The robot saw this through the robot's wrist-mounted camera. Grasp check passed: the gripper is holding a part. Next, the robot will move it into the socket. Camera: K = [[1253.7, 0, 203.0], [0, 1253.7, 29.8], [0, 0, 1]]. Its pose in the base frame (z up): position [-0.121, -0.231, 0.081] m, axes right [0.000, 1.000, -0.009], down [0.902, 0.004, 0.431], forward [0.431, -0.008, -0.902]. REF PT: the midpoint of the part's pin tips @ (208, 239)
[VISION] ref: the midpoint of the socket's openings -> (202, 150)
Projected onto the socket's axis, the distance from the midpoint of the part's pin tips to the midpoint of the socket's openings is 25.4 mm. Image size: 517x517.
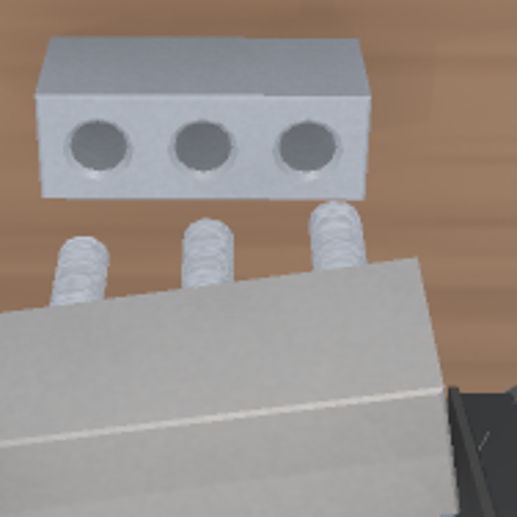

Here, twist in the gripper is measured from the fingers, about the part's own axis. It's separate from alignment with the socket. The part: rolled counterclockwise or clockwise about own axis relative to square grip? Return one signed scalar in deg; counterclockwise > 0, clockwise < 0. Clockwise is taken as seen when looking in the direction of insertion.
11
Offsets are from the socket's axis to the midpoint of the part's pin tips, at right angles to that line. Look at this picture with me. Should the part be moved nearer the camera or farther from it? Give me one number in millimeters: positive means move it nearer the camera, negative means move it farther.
-5.5 mm
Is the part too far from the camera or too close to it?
Too close to the camera, by 5.5 mm.
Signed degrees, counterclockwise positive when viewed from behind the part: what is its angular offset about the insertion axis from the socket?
+11
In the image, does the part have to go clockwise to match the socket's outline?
Yes.
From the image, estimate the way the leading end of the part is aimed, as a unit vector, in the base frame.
[-0.05, 0.01, -1.00]
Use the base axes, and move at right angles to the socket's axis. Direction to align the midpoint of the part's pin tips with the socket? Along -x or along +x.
+x
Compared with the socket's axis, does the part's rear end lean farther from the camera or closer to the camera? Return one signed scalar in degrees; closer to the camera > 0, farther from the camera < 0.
-3
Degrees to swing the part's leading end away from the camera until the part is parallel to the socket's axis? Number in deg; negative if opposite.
3
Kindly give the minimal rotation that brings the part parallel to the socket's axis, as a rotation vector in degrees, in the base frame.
[-1, -3, 0]
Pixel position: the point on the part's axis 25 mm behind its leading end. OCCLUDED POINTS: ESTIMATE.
(203, 442)
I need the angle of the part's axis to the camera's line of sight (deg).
38°
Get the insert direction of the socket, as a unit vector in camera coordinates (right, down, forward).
[0.01, -0.43, 0.90]
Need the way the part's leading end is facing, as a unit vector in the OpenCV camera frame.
[0.02, -0.48, 0.88]
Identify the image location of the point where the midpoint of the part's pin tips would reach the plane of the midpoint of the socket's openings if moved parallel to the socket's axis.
(209, 107)
